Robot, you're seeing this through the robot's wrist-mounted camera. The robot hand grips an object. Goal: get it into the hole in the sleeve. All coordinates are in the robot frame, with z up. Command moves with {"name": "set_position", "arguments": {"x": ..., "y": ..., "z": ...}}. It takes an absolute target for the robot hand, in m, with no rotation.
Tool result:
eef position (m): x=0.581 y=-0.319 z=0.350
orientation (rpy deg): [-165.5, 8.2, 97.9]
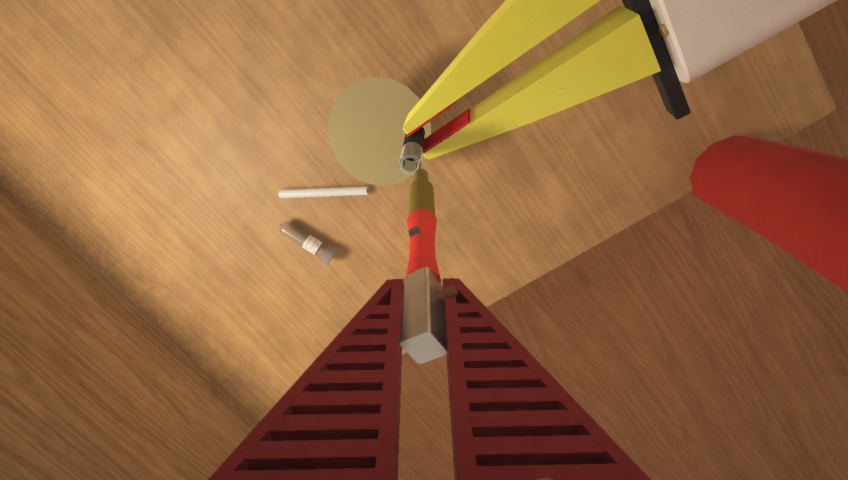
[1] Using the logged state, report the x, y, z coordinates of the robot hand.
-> x=0.581 y=-0.319 z=0.350
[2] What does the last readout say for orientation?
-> [-165.5, 8.2, 97.9]
